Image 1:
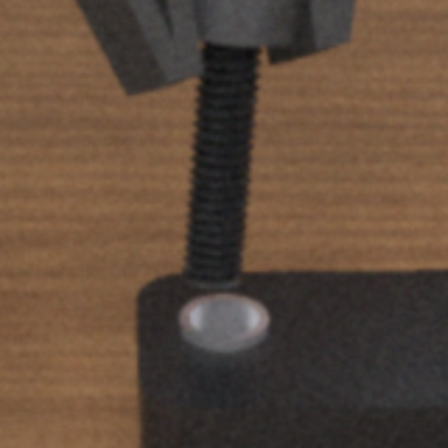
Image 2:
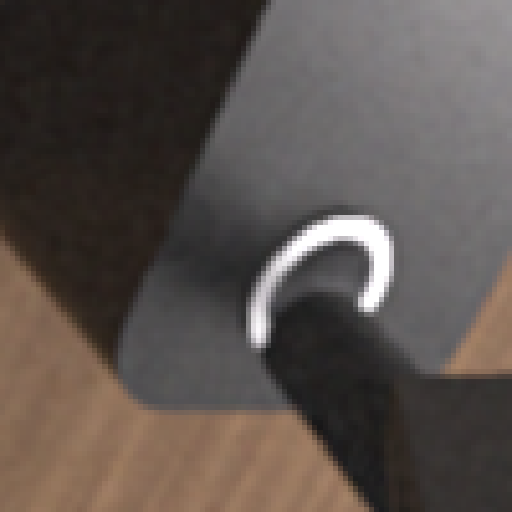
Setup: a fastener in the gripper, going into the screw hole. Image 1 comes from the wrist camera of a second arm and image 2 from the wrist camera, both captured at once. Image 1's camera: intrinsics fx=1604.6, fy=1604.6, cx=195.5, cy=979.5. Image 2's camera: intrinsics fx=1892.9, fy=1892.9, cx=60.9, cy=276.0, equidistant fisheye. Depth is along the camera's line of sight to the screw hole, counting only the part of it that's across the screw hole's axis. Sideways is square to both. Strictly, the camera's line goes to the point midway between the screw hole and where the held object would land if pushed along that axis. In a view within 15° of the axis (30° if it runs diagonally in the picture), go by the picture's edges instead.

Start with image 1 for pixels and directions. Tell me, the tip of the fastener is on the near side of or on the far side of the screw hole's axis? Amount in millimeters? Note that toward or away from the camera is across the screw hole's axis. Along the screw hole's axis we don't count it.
far side, 2.4 mm
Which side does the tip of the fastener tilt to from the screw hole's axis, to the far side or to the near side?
near side
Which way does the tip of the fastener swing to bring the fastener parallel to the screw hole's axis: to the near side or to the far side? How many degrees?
far side, 14.1 degrees
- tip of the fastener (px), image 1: (211,281)
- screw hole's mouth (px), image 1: (224,317)
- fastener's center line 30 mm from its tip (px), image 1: (233,11)
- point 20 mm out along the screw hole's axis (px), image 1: (227,159)
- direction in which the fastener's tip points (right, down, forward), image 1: [-0.08, 0.79, 0.61]
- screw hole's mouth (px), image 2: (321,290)
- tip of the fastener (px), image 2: (314,338)
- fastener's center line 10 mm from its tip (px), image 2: (376,417)
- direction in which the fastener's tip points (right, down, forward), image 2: [-0.28, -0.46, 0.84]
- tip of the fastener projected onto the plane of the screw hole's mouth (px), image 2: (285,308)
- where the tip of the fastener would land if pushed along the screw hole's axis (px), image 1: (211,307)
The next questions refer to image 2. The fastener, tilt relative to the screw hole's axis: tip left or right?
right
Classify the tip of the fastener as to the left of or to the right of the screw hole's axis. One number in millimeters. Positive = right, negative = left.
-2.6
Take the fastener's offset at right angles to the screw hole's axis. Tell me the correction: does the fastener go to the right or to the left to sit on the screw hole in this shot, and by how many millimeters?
To the right, 2.6 millimeters
